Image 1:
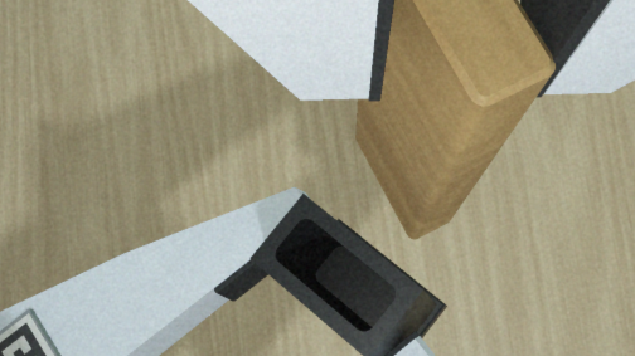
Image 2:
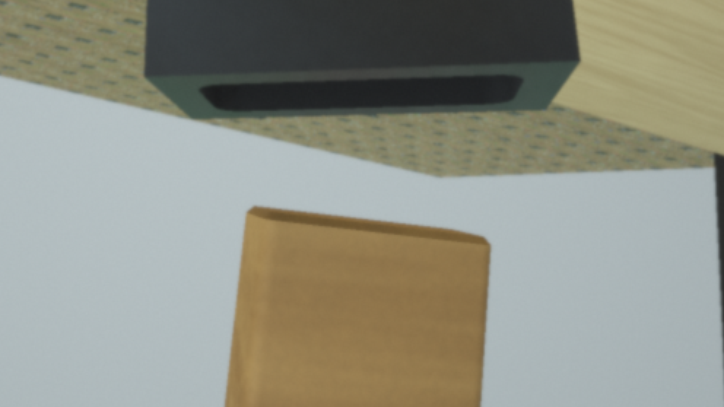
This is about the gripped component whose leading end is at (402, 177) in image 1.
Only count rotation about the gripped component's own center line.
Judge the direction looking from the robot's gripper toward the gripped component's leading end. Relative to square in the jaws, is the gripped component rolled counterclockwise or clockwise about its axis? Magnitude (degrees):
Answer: Counterclockwise, 25°
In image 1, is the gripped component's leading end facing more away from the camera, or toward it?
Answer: Away
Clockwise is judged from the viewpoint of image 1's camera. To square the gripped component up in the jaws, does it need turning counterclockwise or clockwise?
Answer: Clockwise
